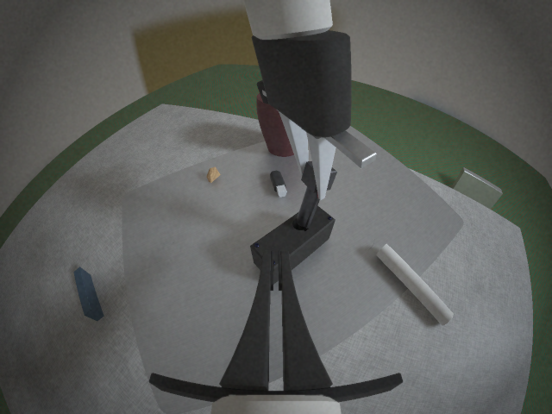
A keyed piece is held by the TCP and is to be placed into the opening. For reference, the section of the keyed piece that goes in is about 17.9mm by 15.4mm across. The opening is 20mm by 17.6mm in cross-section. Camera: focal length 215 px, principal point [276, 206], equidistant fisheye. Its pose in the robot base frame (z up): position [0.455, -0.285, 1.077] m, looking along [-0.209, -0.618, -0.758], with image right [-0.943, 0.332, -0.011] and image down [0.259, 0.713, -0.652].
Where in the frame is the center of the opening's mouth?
[300, 224]

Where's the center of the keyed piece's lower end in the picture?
[302, 222]

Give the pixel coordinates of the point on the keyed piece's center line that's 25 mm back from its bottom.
[308, 205]

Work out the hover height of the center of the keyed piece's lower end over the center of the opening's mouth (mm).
4.9

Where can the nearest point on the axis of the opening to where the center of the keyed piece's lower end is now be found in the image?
[300, 221]

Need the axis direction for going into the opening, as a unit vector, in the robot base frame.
[0.00, 0.00, -1.00]

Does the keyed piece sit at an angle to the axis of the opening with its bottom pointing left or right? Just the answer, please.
Left

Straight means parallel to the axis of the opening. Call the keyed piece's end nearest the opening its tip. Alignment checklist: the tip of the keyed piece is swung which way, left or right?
left

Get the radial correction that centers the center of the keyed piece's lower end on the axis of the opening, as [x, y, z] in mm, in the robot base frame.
[2.0, -1.5, 0.0]

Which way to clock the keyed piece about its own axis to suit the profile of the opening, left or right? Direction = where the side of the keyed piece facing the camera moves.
Right

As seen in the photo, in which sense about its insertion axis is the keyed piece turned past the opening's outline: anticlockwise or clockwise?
clockwise

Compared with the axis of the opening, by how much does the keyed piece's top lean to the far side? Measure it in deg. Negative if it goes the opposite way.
10.1

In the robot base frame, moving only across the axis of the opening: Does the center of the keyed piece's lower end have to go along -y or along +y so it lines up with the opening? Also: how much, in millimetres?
1.5 mm -y
